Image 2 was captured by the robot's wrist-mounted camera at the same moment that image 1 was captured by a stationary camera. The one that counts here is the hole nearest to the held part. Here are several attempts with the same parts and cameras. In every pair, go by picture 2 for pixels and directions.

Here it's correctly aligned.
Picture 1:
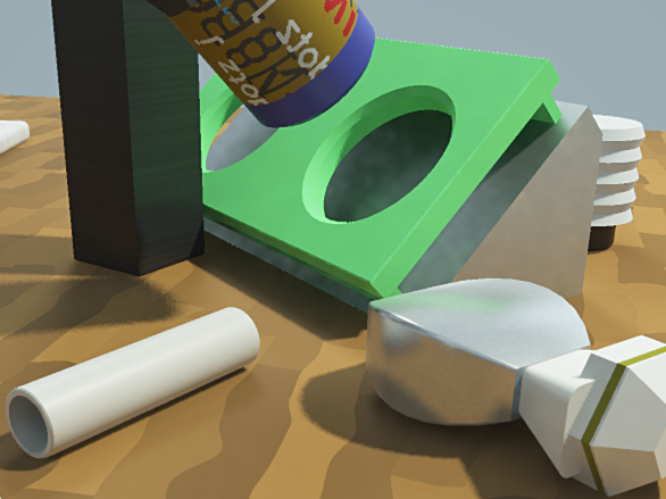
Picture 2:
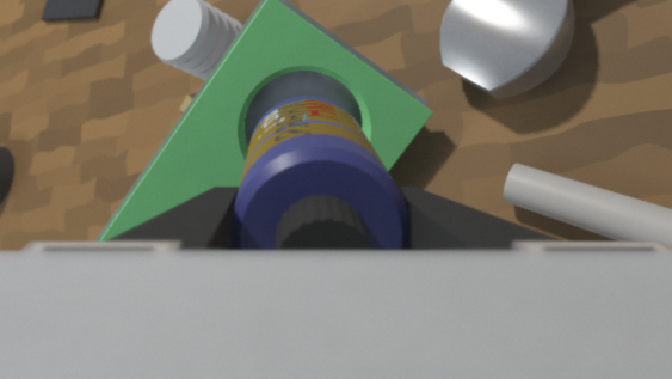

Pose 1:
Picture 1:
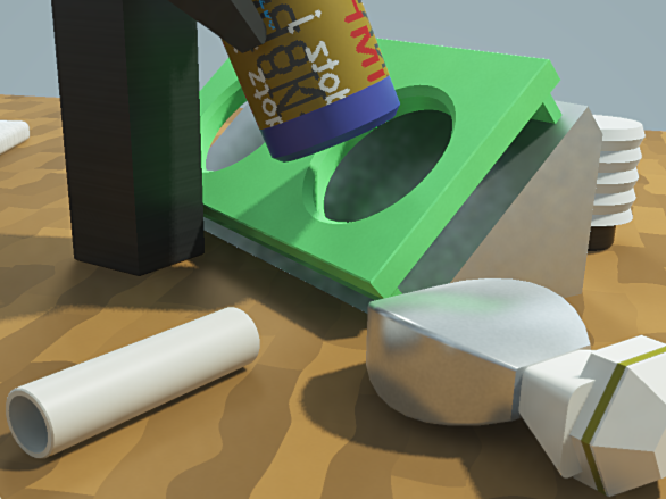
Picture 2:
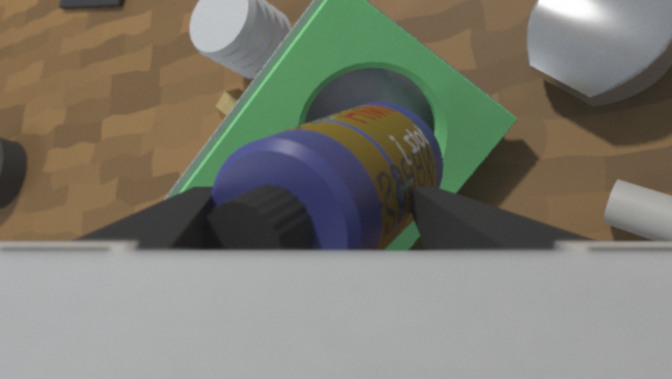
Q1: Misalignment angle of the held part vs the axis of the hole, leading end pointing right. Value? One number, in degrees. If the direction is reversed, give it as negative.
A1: 29.9

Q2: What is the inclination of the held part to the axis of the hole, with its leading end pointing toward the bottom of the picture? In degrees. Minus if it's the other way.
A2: 1.7
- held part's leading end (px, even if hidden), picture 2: (385, 160)
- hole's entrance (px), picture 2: (372, 136)
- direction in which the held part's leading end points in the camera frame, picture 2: [0.50, -0.11, 0.86]

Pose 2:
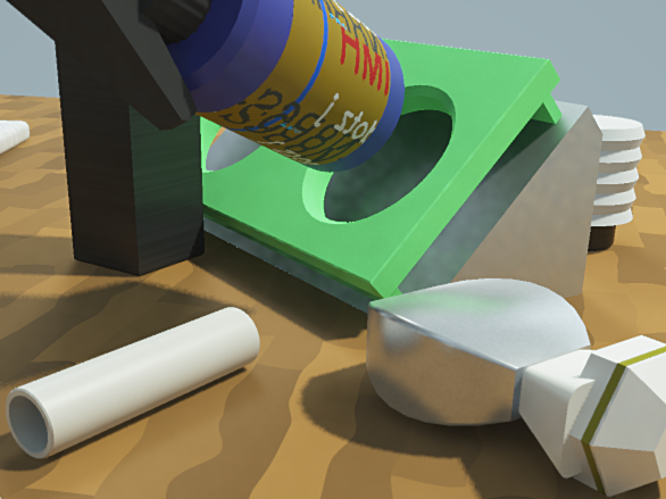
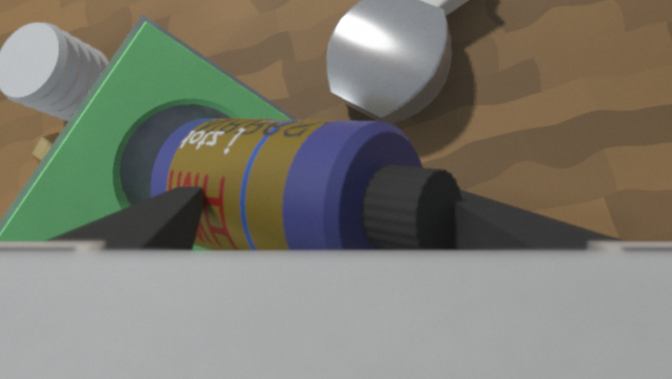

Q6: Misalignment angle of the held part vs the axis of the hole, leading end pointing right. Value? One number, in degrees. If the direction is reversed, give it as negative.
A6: -29.5

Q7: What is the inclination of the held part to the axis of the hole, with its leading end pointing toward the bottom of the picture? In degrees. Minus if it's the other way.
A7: 5.5
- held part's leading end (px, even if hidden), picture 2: (201, 180)
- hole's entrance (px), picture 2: (190, 172)
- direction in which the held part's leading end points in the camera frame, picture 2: [-0.70, 0.02, 0.71]
